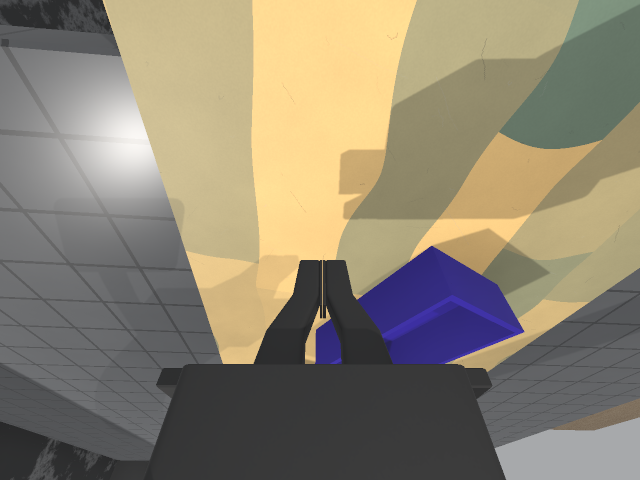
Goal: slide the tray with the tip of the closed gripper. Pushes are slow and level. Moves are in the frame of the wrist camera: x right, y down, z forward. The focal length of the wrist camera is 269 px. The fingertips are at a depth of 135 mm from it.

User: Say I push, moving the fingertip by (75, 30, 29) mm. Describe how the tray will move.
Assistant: It slides, and turns clockwise by about 20° (seen from above).

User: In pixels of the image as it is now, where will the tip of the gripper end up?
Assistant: (446, 312)
